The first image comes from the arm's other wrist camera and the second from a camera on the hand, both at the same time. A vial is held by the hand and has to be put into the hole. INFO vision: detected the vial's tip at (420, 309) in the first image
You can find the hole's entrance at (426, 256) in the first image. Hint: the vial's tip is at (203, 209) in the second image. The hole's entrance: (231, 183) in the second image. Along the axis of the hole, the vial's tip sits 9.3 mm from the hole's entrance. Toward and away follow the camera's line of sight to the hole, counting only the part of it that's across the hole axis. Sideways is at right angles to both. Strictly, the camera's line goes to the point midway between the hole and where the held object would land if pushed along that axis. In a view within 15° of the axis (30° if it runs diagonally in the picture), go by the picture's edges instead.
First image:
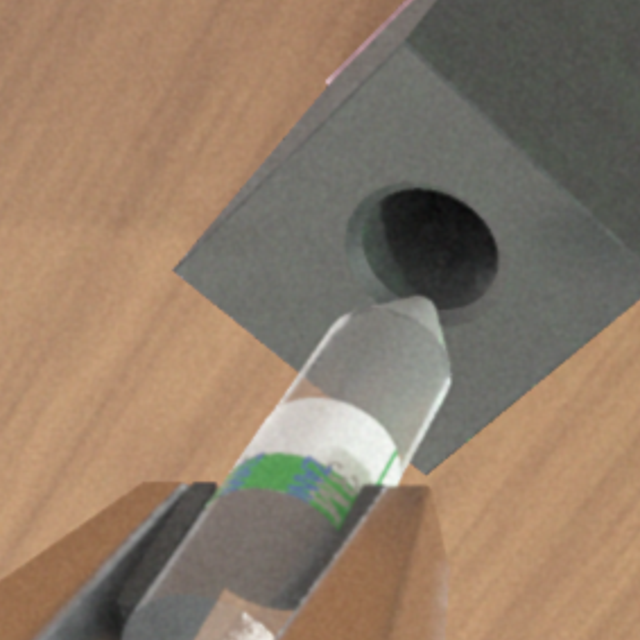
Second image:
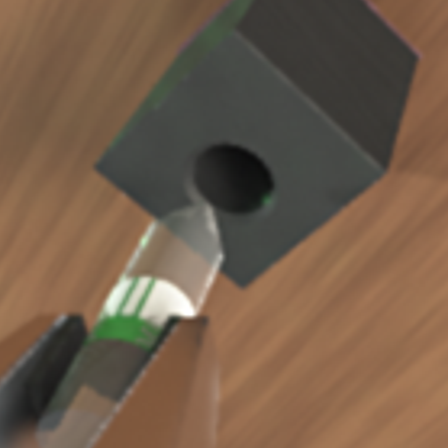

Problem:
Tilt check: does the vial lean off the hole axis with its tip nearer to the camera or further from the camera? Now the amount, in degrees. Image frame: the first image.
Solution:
Further, 1 deg

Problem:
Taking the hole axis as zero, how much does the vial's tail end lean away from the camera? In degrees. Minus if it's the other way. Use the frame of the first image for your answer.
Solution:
-1

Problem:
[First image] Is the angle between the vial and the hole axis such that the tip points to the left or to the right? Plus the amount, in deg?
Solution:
Right, 1 deg
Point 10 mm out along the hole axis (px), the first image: (396, 307)
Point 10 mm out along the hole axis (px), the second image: (214, 215)
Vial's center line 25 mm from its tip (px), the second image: (152, 308)
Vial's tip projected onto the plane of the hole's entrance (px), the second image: (218, 180)
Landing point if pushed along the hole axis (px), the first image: (447, 262)

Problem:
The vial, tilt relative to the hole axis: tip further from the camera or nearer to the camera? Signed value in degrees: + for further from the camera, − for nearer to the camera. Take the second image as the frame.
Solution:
-1

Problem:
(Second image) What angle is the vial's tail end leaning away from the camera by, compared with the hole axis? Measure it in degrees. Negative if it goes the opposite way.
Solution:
+1
